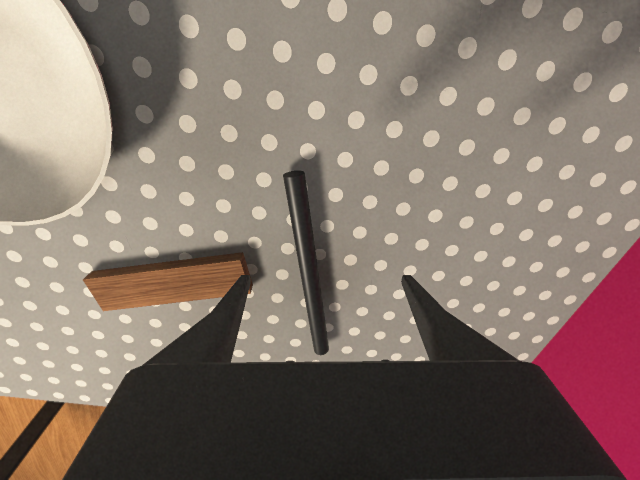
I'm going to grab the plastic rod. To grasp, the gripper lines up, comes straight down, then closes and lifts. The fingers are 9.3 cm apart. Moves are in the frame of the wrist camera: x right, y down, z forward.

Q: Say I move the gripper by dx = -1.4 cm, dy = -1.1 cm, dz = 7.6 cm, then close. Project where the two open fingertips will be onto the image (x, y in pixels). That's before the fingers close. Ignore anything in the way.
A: (254, 255) and (361, 255)

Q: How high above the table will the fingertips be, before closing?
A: 2.2 cm

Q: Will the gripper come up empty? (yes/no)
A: yes
